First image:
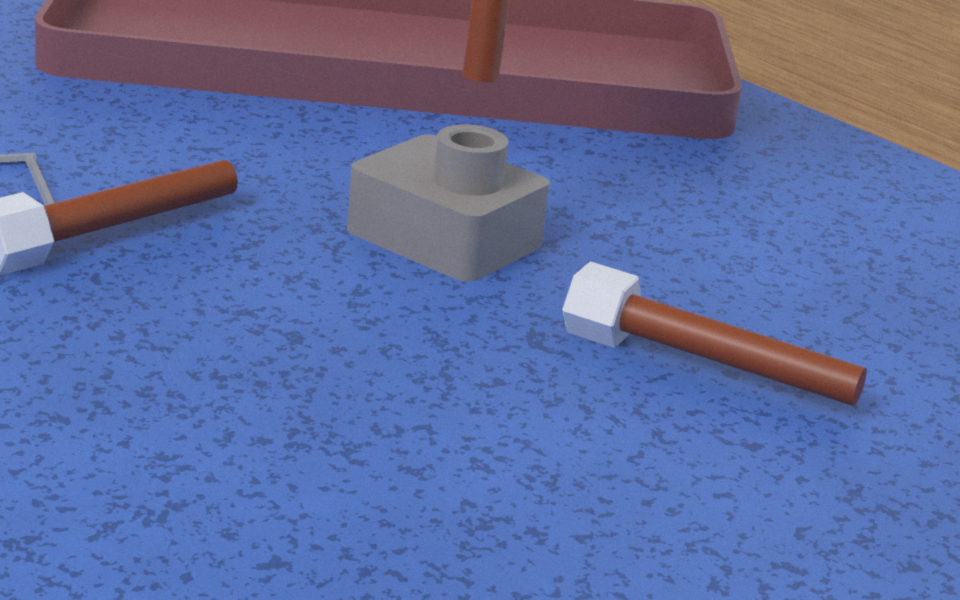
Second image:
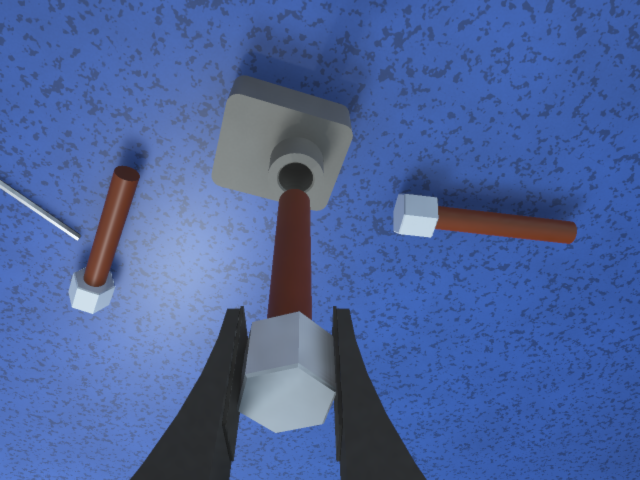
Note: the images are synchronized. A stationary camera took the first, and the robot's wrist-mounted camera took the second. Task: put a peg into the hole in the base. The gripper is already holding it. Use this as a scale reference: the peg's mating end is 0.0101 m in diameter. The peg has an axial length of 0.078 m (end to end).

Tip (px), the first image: (480, 76)
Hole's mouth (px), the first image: (472, 138)
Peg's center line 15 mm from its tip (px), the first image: (487, 23)
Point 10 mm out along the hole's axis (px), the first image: (476, 104)
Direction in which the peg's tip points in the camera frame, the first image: [-0.13, 0.91, 0.39]
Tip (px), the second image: (294, 203)
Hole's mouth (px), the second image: (295, 178)
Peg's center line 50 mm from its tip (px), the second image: (290, 303)
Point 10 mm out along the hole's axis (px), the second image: (295, 193)
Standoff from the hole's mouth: 17.9 mm
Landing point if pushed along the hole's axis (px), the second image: (295, 175)
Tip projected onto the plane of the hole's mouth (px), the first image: (474, 136)
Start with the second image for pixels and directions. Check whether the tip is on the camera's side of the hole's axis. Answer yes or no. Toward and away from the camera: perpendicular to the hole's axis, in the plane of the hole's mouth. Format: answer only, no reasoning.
Yes
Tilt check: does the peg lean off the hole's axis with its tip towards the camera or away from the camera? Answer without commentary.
Away
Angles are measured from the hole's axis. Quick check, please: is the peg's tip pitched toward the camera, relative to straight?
No
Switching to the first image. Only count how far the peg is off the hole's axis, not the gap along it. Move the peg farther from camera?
No
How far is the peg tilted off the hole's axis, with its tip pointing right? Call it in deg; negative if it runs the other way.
-2
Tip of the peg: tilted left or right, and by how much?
Left by 2°
